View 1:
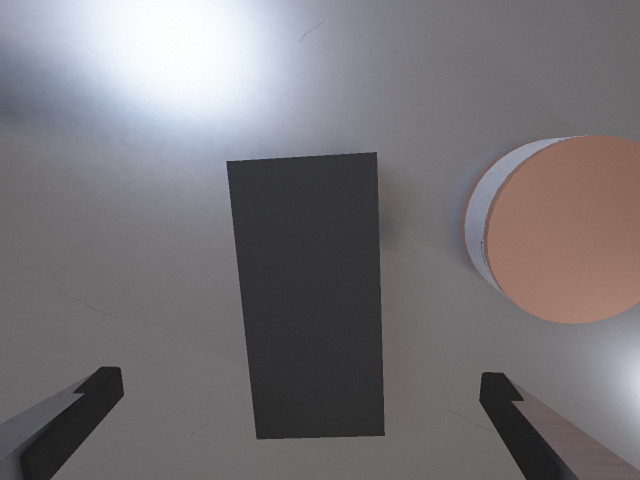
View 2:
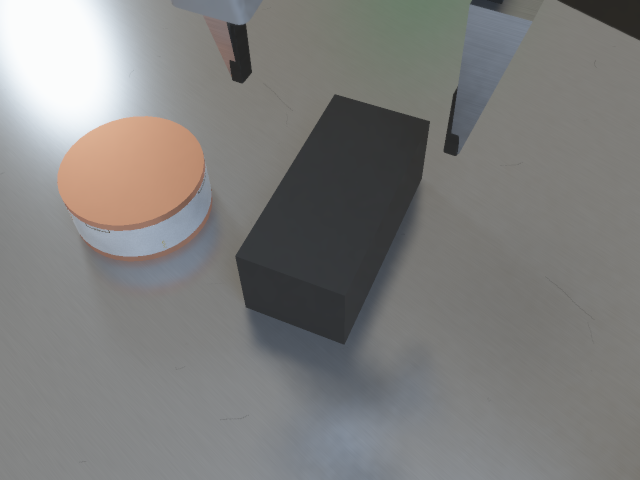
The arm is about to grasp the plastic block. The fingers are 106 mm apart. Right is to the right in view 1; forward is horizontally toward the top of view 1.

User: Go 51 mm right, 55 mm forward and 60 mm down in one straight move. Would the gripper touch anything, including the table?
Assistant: Yes
